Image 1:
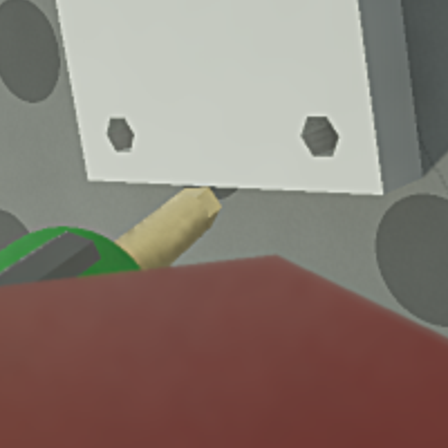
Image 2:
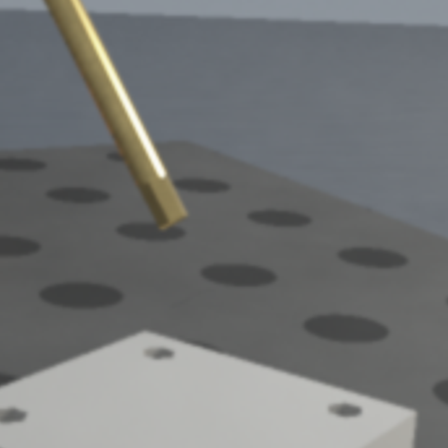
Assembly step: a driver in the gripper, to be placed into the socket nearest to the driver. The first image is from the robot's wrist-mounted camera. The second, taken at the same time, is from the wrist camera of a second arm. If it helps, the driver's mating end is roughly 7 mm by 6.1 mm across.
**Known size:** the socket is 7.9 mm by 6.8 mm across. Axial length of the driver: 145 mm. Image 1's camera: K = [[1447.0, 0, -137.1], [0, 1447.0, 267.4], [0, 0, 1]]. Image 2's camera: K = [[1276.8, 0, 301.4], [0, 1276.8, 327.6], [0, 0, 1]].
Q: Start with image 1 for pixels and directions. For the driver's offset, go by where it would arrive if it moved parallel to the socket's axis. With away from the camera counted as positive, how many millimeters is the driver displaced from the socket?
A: 1.0 mm

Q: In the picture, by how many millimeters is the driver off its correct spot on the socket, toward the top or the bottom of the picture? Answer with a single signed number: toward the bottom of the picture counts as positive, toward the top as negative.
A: +3.5 mm

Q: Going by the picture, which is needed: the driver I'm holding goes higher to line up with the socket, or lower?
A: higher

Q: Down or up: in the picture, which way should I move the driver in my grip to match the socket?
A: up

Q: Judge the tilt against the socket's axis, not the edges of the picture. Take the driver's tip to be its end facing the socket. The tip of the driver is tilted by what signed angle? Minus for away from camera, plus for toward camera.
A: -33°

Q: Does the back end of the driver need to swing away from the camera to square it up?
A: Yes
